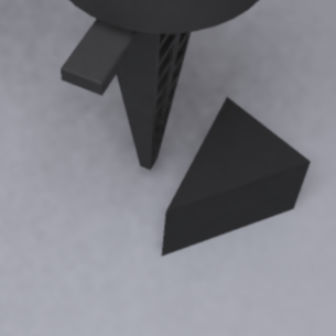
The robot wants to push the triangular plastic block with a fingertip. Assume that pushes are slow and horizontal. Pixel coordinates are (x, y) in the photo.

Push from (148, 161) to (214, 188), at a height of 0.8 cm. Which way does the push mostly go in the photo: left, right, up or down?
right

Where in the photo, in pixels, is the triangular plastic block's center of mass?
(230, 179)

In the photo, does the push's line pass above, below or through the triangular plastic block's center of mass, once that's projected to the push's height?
Through it

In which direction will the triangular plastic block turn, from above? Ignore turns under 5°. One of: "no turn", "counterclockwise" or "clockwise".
no turn
